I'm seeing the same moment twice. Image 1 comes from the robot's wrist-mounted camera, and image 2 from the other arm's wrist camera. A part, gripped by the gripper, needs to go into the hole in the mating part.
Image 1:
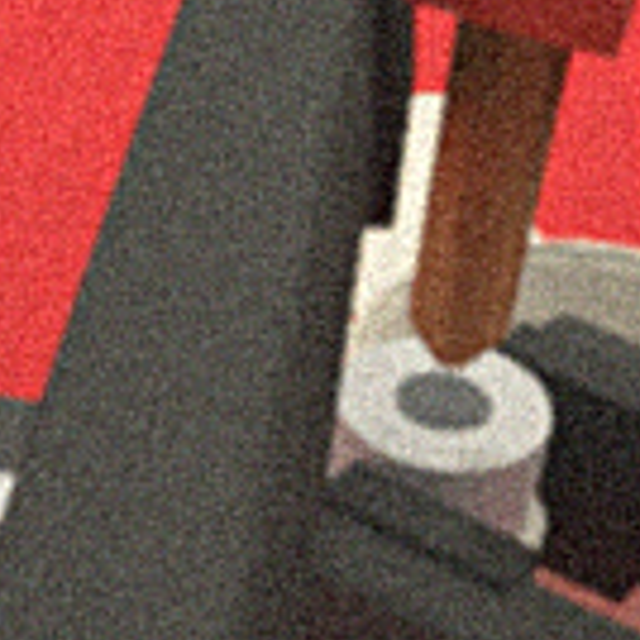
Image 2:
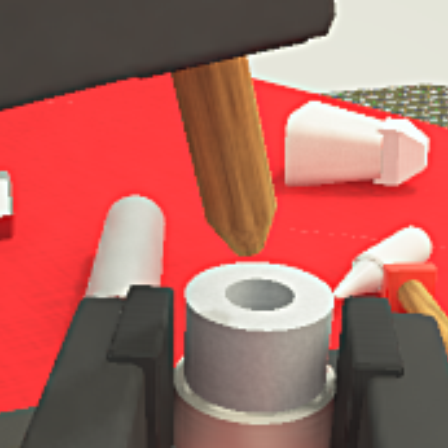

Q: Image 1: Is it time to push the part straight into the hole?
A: Not yet. Tilt the part's tail end 15° to the far side, pivoting on its tip. Move the part 2 mm to the far side. Then guide it straight in.
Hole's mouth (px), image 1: (443, 401)
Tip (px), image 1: (452, 353)
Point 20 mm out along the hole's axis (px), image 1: (475, 220)
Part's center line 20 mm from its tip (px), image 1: (482, 200)
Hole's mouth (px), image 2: (259, 294)
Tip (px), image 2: (248, 248)
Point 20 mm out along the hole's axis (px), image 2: (268, 151)
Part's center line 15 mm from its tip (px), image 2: (226, 144)
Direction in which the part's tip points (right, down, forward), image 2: [0.16, 0.81, 0.56]
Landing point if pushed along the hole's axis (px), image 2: (246, 296)
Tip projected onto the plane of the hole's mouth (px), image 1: (441, 414)
